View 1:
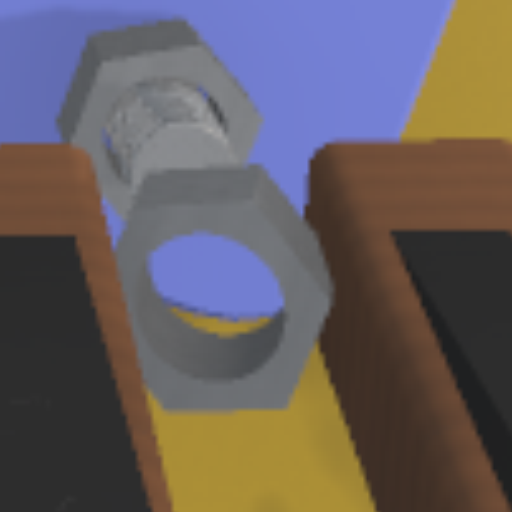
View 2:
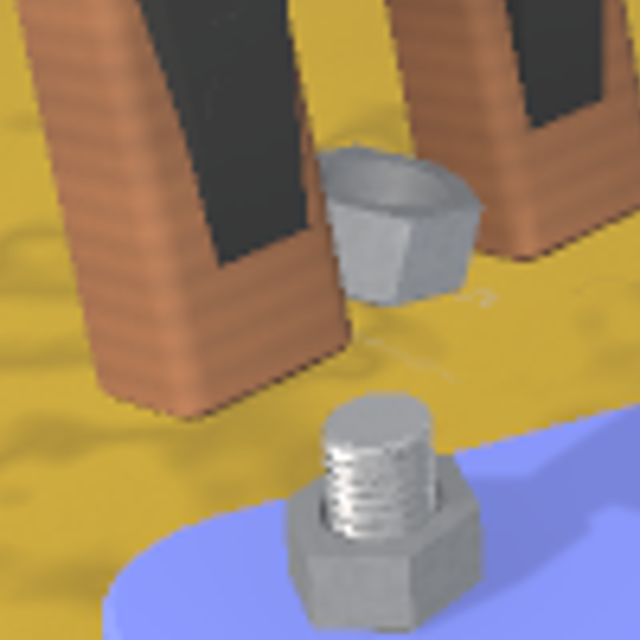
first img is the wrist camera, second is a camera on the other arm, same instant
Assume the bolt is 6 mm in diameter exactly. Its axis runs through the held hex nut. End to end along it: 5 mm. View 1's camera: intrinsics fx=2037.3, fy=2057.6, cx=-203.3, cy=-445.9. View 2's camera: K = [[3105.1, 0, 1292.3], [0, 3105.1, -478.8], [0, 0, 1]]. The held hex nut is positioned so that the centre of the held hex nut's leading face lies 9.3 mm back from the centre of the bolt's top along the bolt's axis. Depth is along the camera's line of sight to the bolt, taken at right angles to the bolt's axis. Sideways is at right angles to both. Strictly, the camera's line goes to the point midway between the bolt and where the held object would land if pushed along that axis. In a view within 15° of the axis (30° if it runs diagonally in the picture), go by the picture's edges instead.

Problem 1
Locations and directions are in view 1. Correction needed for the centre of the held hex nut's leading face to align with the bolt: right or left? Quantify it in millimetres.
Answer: right, 0.3 mm

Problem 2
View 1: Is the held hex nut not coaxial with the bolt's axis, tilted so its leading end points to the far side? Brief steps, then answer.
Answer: Leading end at (219, 264)
10 mm back along its center line: (197, 353)
If it were straight, that would be at (267, 364)
The difference has a component of 33.9 px to the near side
At about 22.16 px/mm, that's 33.9 / 22.16 = 1.5 mm
Its rear end leans asin(1.5 / 10) = 9° that way, so its leading end points to the far side
Final answer: yes

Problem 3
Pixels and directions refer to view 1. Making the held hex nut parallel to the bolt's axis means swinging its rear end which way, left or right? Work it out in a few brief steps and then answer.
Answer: Leading end at (219, 264)
10 mm back along its center line: (197, 353)
If it were straight, that would be at (267, 364)
The difference has a component of 58.6 px left
At about 22.95 px/mm, that's 58.6 / 22.95 = 2.6 mm
Its rear end leans asin(2.6 / 10) = 15° that way, so its leading end points right
Final answer: right
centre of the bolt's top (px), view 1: (183, 176)
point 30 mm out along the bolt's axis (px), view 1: (332, 485)
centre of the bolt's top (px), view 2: (377, 419)
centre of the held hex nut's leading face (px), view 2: (363, 269)
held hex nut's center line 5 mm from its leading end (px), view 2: (383, 183)
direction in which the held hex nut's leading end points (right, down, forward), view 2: [-0.25, 0.96, 0.08]
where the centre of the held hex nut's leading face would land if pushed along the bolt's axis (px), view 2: (371, 415)
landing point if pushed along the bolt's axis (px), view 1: (183, 187)
